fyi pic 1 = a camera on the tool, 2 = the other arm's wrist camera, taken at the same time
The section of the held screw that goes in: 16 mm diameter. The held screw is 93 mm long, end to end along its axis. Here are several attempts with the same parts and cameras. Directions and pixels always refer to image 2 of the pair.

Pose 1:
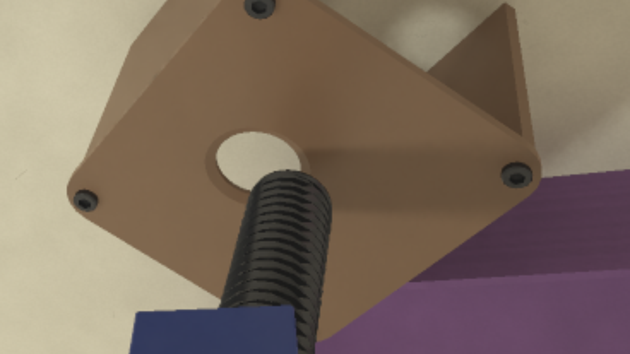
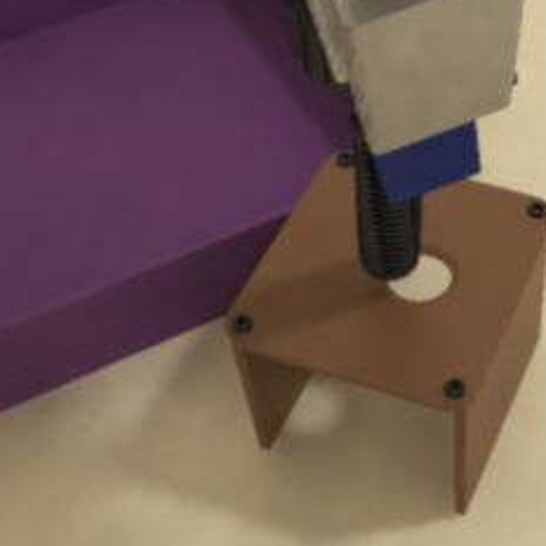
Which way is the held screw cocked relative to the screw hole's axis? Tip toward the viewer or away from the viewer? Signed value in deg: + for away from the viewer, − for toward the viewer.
10
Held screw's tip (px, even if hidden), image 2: [389, 256]
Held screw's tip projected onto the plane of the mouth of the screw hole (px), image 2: [391, 277]
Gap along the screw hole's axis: 8.1 mm

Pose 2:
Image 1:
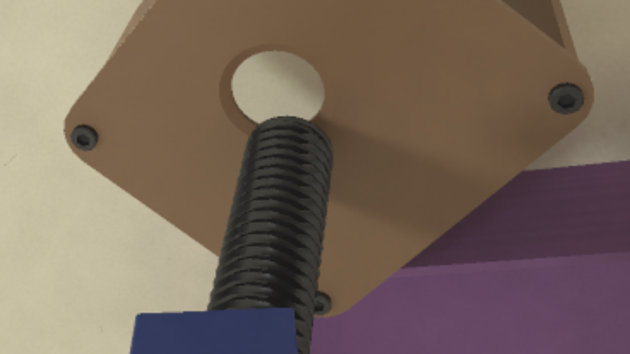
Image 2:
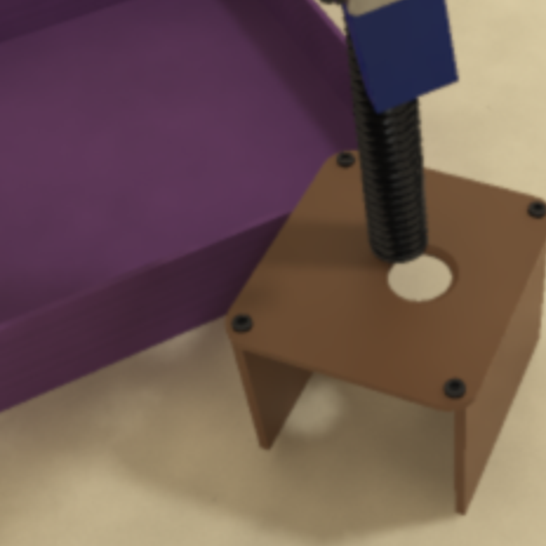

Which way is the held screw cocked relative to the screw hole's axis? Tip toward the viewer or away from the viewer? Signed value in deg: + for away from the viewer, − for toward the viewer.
-4
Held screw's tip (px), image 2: [399, 245]
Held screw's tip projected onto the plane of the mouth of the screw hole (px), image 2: [399, 246]
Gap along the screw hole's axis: 0.7 mm

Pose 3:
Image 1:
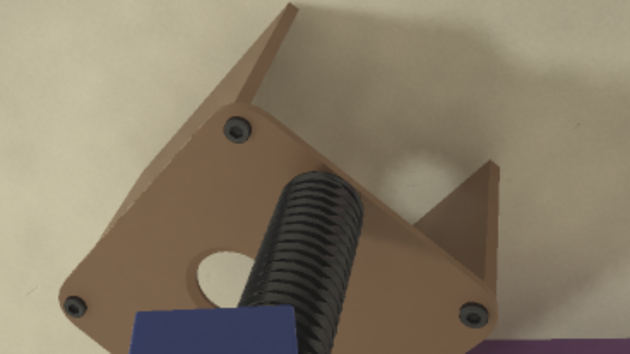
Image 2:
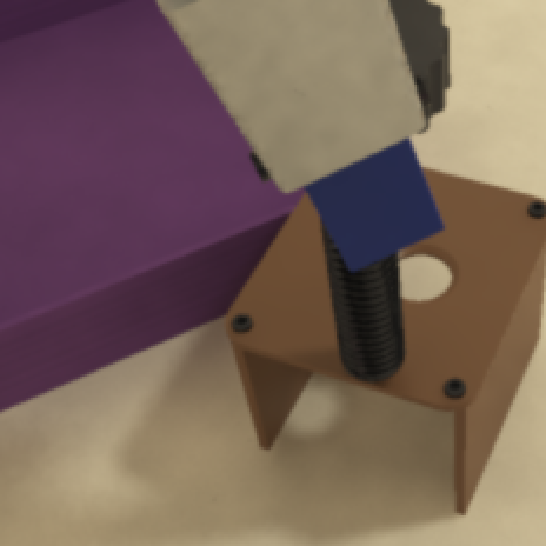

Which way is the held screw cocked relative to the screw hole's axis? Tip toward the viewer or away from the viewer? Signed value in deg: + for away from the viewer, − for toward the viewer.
0
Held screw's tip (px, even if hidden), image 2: [373, 357]
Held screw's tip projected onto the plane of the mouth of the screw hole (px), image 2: [374, 368]
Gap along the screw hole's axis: 4.7 mm

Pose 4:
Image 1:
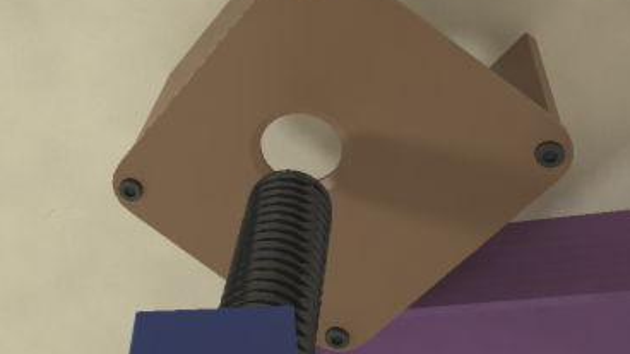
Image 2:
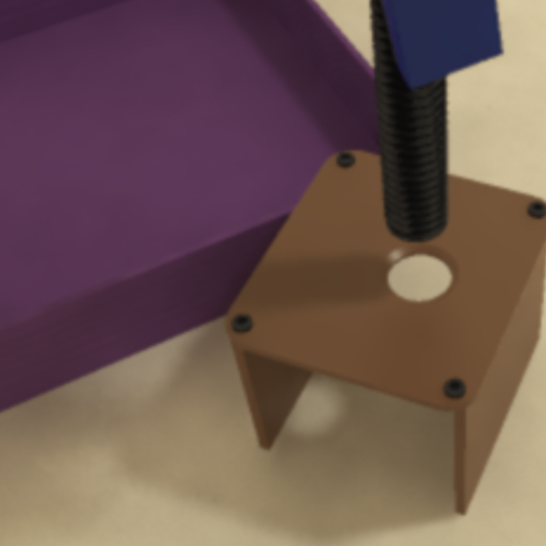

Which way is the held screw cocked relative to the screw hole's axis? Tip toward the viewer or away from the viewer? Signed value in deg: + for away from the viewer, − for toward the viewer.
0
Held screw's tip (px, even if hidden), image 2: [416, 221]
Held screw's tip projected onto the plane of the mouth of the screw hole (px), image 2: [419, 273]
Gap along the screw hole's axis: 19.4 mm

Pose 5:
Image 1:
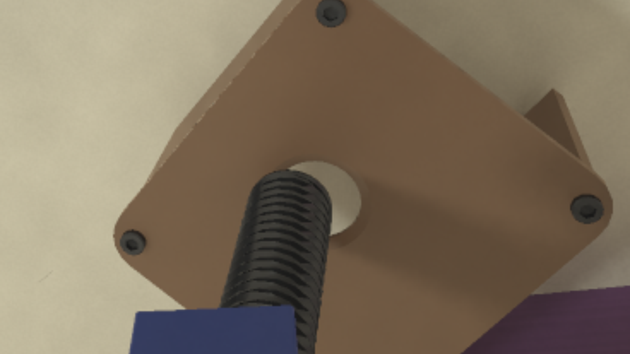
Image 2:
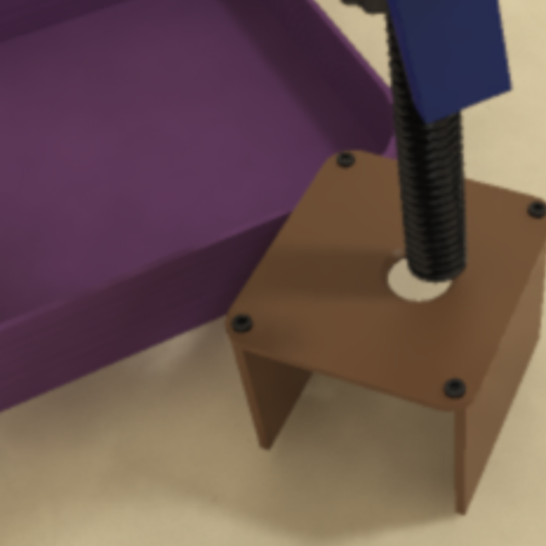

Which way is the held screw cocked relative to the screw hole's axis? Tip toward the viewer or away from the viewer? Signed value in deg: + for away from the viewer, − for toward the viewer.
-5
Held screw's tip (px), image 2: [437, 263]
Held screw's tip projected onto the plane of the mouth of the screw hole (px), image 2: [437, 274]
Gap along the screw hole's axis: 4.2 mm
